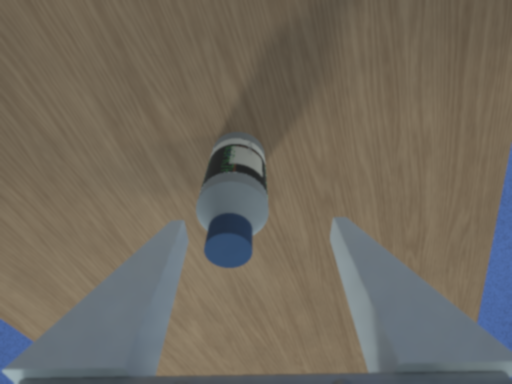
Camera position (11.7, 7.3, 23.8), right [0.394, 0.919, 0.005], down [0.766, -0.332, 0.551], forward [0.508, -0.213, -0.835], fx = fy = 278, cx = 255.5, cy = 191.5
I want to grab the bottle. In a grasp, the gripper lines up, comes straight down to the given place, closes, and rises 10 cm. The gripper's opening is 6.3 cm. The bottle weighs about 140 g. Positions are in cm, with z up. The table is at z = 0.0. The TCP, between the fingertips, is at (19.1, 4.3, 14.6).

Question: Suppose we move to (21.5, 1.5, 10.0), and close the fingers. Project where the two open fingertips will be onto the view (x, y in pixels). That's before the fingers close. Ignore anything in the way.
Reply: (183, 221) and (282, 219)

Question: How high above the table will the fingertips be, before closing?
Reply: 10.0 cm

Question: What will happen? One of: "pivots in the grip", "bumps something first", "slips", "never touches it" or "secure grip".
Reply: secure grip

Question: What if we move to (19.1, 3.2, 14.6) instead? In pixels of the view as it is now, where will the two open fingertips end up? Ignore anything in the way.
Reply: (166, 237) and (308, 234)

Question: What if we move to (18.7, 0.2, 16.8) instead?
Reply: (81, 293) and (241, 290)
